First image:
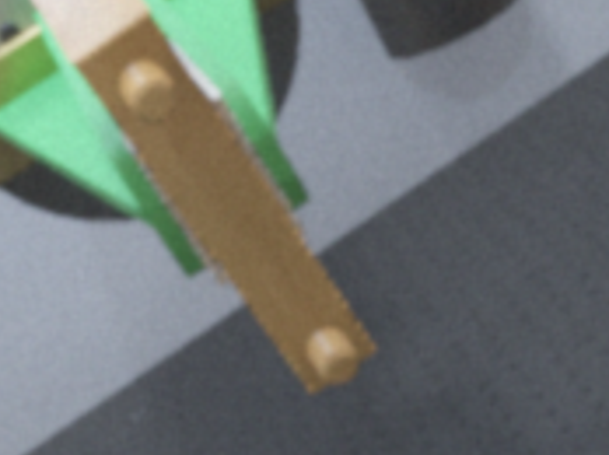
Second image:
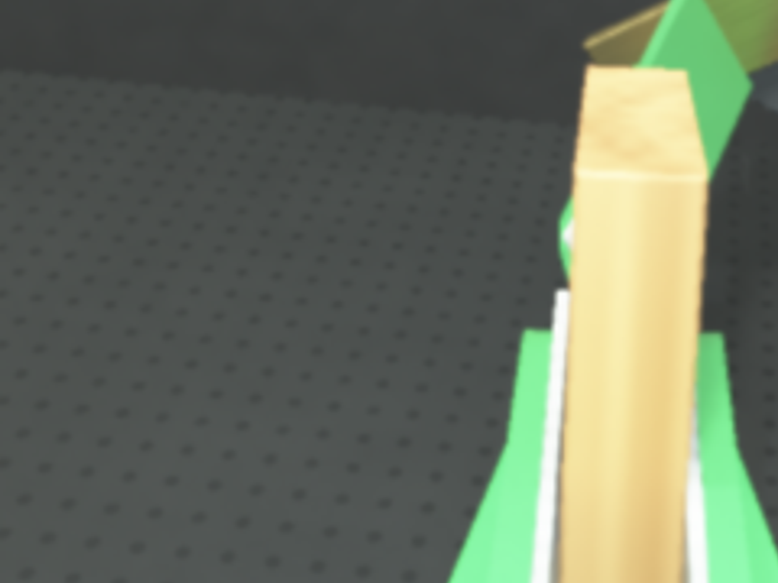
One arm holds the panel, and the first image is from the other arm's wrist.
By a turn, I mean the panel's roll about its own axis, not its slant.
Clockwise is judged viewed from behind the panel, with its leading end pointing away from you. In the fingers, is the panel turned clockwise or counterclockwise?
clockwise
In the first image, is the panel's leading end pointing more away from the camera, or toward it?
toward
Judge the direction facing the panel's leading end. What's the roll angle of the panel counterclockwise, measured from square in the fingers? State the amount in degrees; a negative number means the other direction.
+2
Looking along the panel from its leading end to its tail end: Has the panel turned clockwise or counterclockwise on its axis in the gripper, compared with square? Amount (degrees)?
counterclockwise, 2°
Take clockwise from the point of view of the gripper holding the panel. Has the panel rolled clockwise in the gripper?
yes
